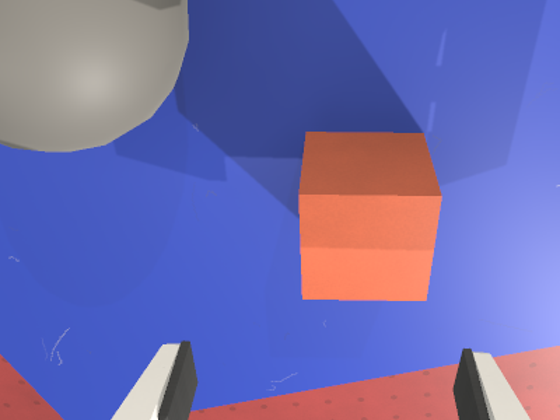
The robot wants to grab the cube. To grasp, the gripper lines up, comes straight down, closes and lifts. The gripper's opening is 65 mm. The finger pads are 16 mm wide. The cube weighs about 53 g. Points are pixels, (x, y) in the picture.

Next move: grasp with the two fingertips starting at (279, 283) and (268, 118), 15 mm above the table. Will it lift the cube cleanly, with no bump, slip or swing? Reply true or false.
false
